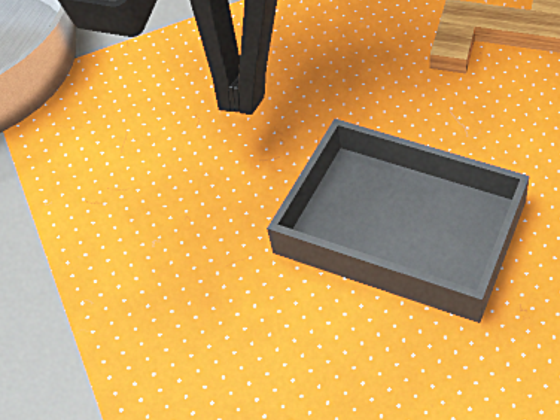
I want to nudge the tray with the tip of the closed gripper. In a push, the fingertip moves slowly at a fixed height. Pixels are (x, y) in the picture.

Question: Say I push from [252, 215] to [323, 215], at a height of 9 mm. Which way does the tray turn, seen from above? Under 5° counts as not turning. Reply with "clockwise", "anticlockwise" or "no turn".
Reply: no turn
